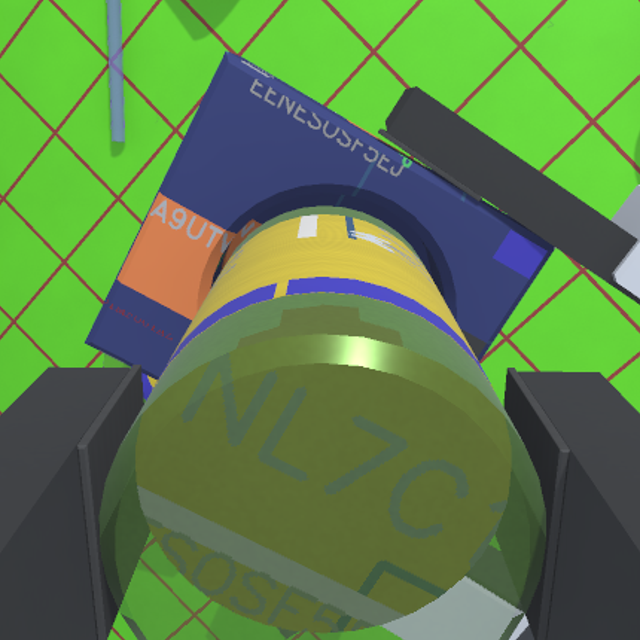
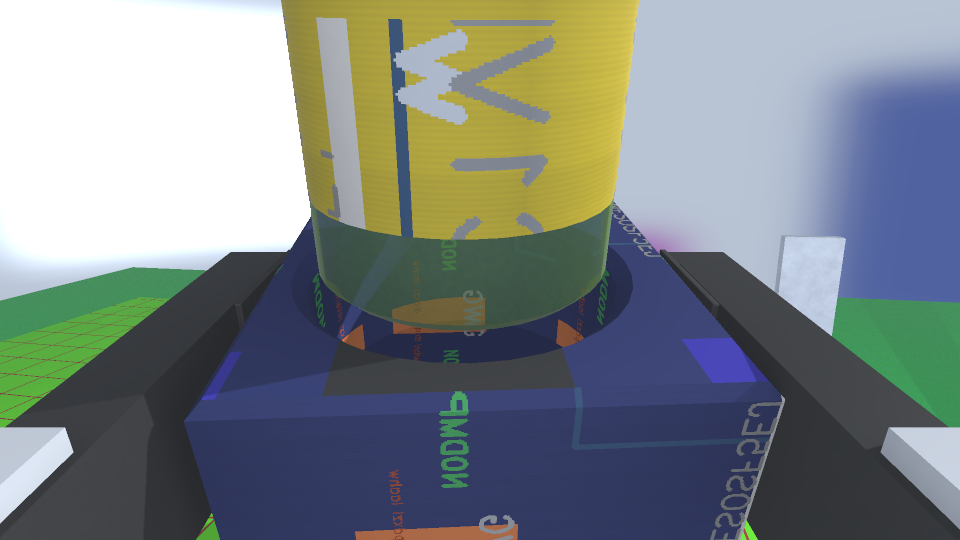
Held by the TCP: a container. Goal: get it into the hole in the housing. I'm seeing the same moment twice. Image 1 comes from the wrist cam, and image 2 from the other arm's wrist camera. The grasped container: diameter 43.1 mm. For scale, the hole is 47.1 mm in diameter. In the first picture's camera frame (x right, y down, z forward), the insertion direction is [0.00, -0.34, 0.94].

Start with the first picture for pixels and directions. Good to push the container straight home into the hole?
Yes. It's lined up and straight, so push it straight in.
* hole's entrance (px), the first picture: (326, 316)
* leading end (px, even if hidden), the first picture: (324, 315)
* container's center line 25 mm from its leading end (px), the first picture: (324, 355)
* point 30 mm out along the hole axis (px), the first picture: (326, 365)
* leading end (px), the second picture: (462, 262)
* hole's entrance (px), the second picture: (463, 265)
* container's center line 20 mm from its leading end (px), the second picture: (462, 132)
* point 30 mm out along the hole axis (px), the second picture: (461, 57)
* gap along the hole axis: 0 mm
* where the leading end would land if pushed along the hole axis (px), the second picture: (462, 263)
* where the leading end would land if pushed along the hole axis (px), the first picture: (324, 315)
